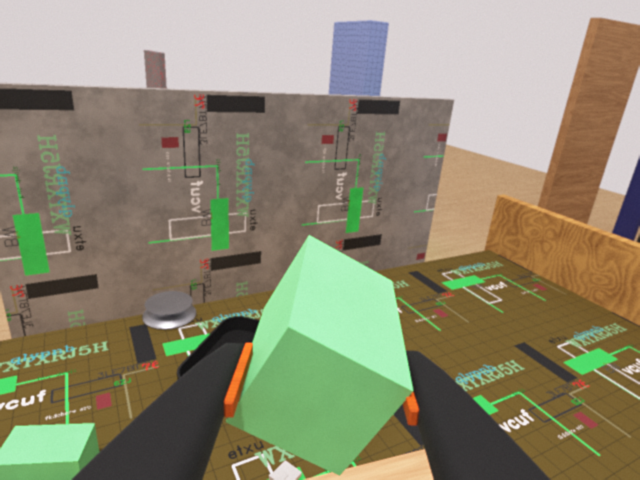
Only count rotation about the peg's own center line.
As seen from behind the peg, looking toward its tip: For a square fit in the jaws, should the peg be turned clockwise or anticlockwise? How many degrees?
anticlockwise, 28 degrees
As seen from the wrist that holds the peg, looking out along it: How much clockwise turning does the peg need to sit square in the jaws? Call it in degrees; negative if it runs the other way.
-28
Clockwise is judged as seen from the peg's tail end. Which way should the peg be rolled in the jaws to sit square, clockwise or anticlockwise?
anticlockwise
